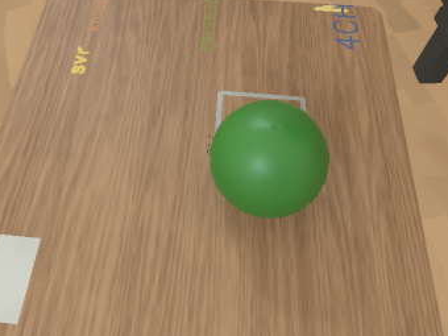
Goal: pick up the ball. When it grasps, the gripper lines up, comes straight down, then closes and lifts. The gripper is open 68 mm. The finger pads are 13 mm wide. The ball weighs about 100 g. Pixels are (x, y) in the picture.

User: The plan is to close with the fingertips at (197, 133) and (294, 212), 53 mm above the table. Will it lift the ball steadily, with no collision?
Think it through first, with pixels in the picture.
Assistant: Way in: clear.
The fingers overlap it by 11 mm from their tips.
They meet a corner or a slope.
That's too steep for friction to hold.
Answer: No.
